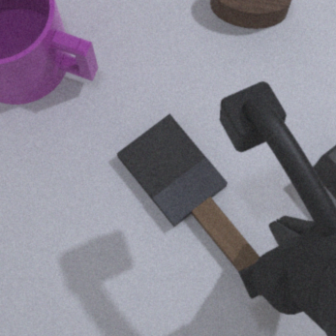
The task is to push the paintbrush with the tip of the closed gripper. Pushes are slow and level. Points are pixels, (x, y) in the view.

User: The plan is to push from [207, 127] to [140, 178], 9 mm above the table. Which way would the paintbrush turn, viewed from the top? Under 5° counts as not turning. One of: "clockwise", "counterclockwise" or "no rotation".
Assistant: counterclockwise
